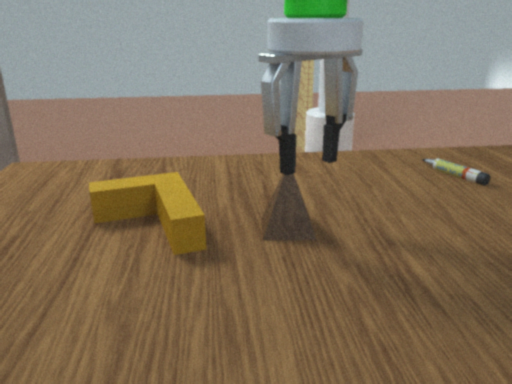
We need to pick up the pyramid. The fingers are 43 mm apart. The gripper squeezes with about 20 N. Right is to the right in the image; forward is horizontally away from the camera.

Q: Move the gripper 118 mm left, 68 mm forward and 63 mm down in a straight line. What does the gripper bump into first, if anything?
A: The L-shaped plastic block
